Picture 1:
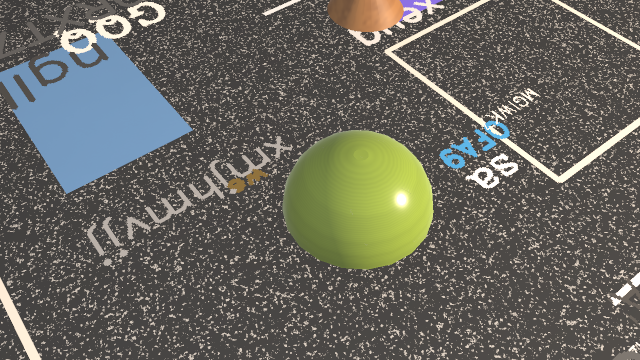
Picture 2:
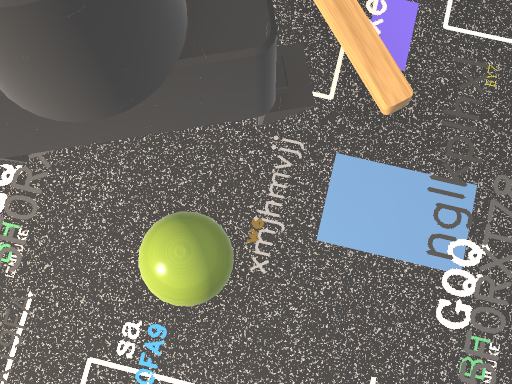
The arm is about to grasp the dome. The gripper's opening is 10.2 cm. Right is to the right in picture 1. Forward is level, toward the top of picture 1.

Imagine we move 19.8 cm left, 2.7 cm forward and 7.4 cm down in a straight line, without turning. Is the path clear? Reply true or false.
true
